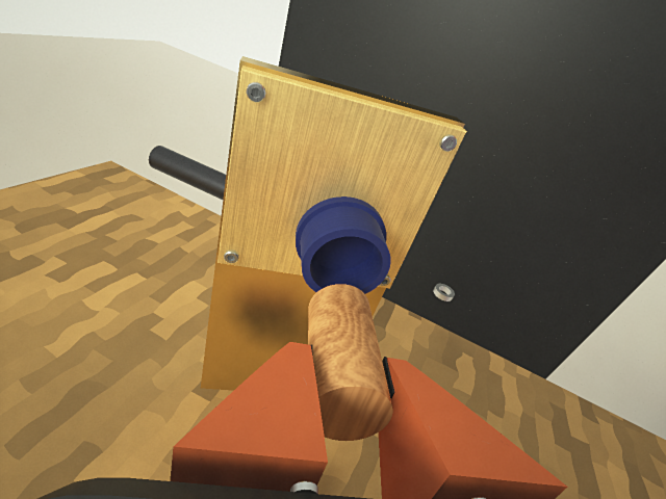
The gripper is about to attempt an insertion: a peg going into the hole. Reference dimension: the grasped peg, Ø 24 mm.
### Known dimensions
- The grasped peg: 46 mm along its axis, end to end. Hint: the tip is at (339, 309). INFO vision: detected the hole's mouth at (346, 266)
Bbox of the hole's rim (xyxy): [310, 236, 382, 293]
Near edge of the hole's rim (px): (341, 237)
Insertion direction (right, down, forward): [-0.10, -0.59, 0.80]
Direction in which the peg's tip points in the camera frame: [-0.05, -0.50, 0.86]
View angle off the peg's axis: 40 degrees
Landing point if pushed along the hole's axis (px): (337, 296)
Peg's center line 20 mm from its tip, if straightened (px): (345, 350)
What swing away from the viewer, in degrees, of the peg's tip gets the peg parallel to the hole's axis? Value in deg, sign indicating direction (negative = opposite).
-7
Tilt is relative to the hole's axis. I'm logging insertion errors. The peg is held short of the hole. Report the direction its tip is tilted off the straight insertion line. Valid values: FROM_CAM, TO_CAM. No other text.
FROM_CAM
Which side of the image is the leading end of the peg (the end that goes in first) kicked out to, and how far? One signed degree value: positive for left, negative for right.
-2°
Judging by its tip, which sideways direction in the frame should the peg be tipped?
Left
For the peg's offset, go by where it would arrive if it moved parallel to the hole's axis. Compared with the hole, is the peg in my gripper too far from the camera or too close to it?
It's too far from the camera.
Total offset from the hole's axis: 15.9 mm
